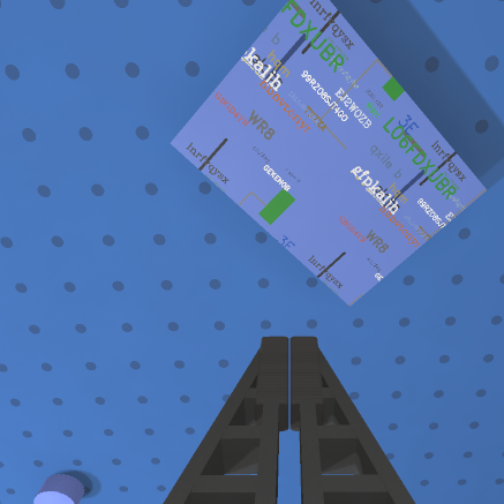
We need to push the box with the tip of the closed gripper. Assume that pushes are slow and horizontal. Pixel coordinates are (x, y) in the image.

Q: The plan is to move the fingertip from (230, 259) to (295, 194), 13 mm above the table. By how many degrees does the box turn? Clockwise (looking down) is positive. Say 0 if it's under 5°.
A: 0
